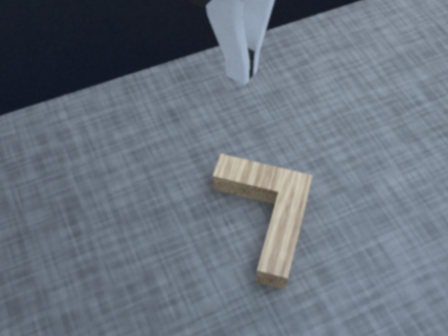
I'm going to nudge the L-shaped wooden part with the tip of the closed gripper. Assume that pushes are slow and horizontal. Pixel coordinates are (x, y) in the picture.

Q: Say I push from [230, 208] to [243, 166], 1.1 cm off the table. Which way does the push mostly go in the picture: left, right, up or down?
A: up

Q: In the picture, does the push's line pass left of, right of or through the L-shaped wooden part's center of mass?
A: Left of it

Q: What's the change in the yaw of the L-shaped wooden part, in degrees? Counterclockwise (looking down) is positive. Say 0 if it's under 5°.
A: -28
